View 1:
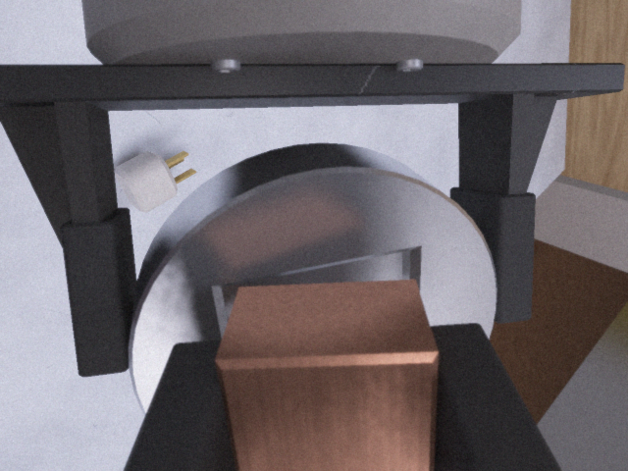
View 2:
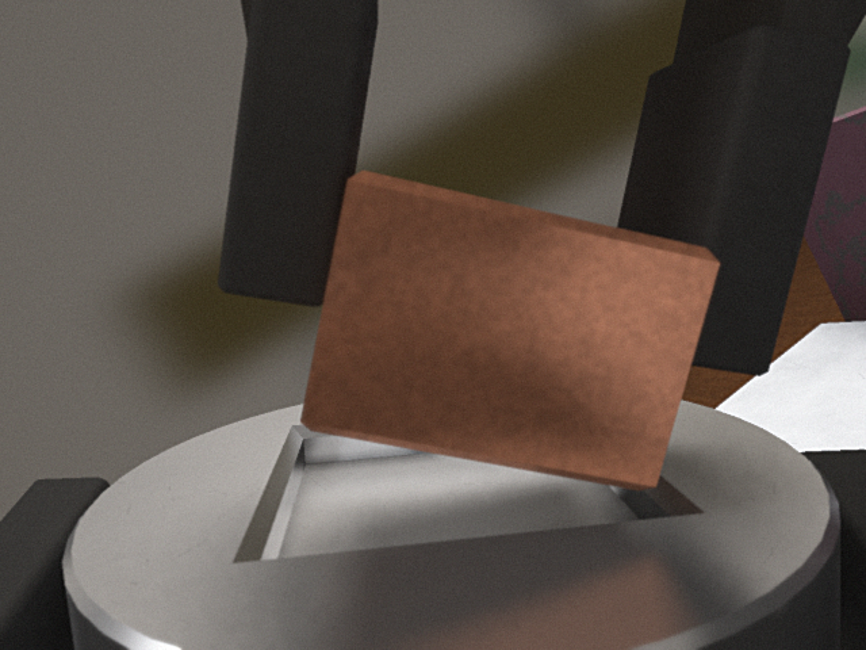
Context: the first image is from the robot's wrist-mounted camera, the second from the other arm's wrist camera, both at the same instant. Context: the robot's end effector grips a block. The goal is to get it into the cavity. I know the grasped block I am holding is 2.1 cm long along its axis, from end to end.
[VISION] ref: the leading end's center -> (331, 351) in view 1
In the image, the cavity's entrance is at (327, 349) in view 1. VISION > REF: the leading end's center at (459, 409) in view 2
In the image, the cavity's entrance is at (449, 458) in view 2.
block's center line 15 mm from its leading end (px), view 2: (492, 267)
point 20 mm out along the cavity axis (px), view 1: (360, 426)
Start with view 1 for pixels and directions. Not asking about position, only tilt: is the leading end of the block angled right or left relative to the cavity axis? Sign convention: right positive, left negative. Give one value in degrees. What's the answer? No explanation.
+15
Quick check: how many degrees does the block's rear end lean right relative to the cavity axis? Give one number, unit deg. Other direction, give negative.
-15
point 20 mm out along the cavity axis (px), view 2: (436, 282)
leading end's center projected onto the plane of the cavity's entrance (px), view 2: (464, 476)
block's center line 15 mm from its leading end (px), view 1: (331, 412)
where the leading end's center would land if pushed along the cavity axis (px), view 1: (321, 327)
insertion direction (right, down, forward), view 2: [0.07, 0.99, 0.12]
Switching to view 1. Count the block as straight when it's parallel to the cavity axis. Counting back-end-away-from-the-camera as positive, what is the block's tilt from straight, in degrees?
-7 degrees
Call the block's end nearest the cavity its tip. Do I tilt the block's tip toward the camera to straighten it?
Yes.
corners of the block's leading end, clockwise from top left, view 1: (246, 288), (409, 281), (408, 407), (264, 412)
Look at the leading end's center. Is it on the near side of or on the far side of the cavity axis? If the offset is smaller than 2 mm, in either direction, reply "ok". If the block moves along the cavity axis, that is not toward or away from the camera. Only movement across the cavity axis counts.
near side
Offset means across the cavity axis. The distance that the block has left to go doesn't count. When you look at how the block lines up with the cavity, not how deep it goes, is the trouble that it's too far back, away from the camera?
No
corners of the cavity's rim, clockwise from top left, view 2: (302, 427), (564, 403), (679, 507), (255, 552)
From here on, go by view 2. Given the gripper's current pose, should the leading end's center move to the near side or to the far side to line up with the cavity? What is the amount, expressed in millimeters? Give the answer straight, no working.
6 mm to the far side
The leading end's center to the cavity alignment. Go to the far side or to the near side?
far side
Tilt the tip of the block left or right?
Right
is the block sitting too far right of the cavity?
yes
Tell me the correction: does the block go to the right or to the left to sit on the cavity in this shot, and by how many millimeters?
To the left, 1 millimeter
